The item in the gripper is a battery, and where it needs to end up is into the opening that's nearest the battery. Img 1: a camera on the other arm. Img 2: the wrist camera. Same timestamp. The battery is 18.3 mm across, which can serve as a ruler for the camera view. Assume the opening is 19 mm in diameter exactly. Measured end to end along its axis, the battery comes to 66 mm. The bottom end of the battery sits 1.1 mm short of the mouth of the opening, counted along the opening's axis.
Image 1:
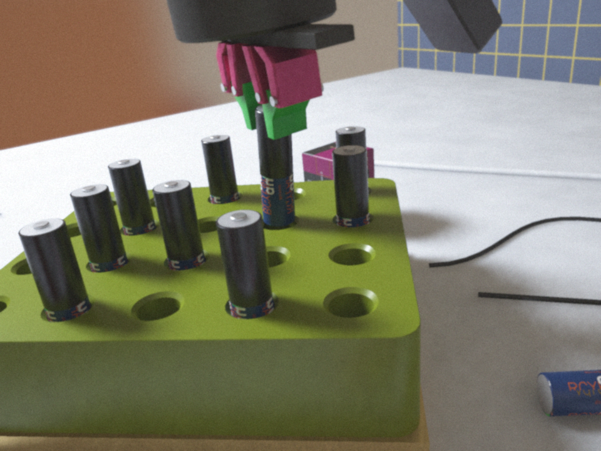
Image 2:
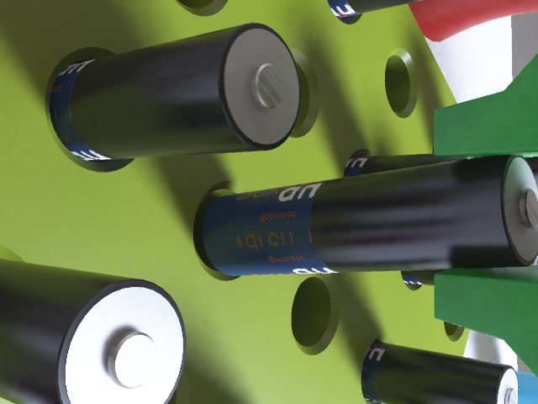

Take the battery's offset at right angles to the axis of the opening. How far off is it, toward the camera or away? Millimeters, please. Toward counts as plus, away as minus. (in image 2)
+0.6 mm
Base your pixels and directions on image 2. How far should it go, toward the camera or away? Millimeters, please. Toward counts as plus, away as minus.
-0.6 mm
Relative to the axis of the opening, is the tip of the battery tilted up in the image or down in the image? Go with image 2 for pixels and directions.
Down
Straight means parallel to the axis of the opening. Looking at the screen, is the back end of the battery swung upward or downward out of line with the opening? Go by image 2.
upward
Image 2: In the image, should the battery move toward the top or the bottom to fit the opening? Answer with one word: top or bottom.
top
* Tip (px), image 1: (279, 218)
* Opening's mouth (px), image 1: (279, 221)
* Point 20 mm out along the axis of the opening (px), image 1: (275, 188)
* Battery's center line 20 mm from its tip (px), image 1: (277, 187)
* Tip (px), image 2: (231, 235)
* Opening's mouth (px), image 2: (229, 230)
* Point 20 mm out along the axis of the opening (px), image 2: (299, 234)
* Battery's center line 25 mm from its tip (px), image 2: (320, 227)
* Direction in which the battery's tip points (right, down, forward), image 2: [-0.76, 0.10, 0.65]
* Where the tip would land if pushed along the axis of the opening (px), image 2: (227, 235)
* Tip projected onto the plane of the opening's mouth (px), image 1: (279, 220)
